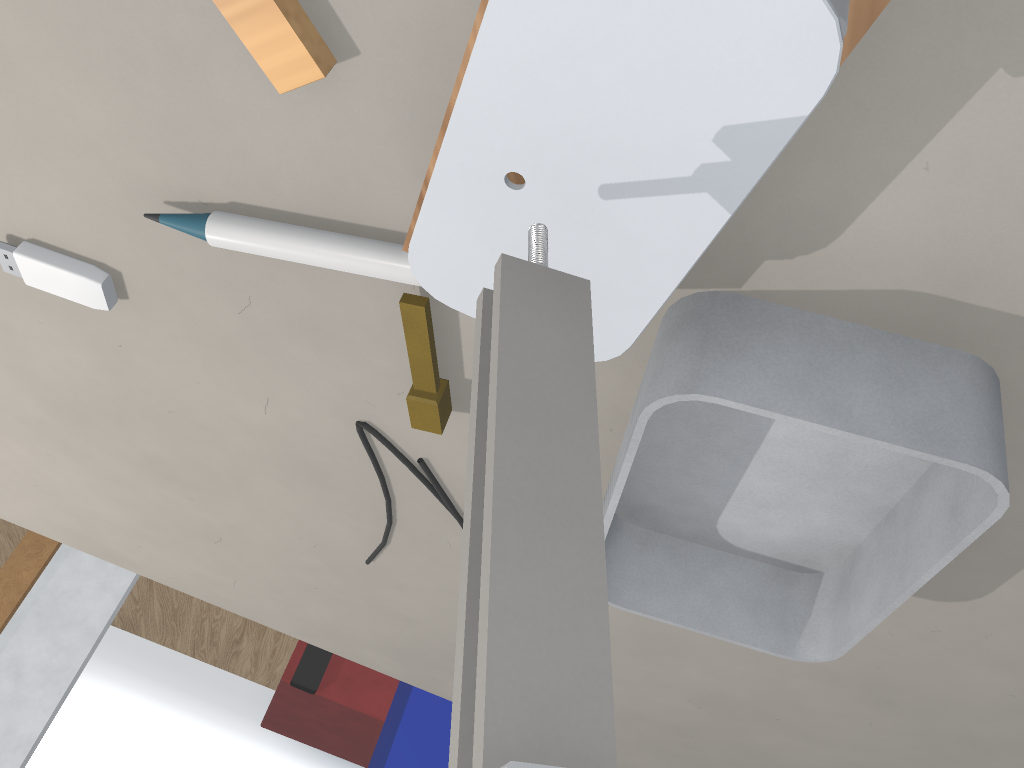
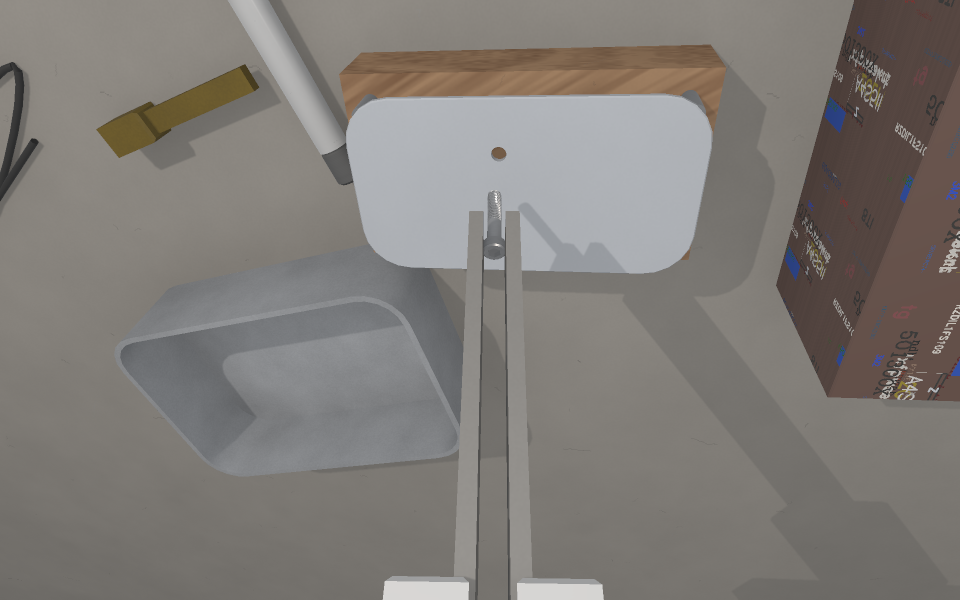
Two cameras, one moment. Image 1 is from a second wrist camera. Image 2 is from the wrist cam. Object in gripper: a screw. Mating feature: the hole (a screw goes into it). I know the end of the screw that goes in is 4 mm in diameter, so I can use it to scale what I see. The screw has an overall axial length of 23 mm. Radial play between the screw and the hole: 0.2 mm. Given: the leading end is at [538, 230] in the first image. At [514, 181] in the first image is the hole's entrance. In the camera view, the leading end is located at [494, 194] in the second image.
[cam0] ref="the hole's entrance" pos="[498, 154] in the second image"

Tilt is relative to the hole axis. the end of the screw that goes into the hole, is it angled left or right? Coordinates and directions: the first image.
left
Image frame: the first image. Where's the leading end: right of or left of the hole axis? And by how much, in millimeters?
right, 8.1 mm
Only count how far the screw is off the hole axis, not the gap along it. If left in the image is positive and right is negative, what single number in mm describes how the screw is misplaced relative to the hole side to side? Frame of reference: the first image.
-8.1 mm
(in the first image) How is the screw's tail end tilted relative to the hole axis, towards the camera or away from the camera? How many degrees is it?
towards, 5°
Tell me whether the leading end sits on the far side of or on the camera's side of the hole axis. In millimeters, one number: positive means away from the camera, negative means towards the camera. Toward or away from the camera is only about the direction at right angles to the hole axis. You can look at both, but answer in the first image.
+0.8
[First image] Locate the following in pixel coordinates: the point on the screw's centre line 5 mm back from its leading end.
[538, 247]
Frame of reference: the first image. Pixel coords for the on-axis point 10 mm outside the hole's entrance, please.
[500, 212]
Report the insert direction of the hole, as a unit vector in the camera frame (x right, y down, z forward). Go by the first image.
[0.28, -0.76, 0.59]
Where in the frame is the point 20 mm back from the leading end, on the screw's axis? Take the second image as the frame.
[494, 245]
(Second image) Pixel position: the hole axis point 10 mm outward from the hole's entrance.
[495, 169]
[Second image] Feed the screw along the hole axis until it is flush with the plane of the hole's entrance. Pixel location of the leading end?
[497, 179]
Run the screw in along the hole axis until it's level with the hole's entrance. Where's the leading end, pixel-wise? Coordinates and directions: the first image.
[550, 199]
